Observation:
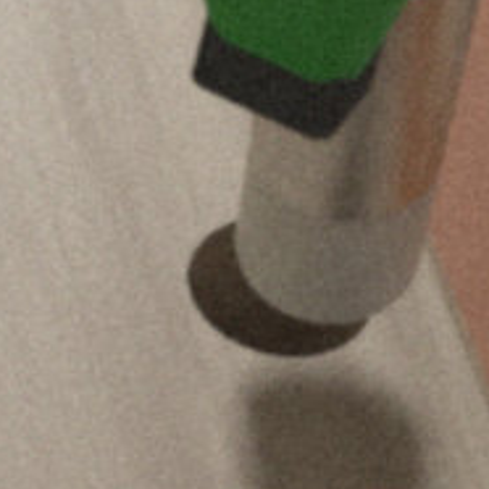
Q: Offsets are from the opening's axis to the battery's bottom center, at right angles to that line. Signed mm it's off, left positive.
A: -2.7 mm
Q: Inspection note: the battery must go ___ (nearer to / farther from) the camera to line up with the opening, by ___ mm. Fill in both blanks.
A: Farther from, 1.7 mm
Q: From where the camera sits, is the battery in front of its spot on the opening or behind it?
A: in front
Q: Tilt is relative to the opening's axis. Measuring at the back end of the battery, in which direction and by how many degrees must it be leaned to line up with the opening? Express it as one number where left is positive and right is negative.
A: -2°
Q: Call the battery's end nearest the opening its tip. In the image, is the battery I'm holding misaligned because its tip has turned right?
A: Yes
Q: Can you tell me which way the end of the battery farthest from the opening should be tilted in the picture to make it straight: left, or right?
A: Right
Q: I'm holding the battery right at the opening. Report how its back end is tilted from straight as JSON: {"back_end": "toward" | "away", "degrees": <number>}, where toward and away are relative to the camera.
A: {"back_end": "toward", "degrees": 15}
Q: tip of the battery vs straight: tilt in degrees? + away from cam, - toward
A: +15°
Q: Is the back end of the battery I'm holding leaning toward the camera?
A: Yes.
